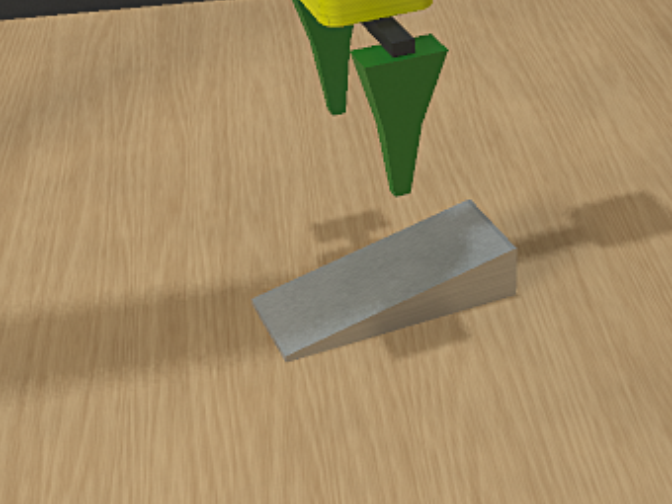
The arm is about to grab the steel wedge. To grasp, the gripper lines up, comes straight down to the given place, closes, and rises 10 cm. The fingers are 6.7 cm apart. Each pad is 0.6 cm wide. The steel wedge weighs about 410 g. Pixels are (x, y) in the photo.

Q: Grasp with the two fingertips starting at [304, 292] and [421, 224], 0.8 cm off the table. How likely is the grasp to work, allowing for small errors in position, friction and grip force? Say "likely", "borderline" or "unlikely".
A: unlikely
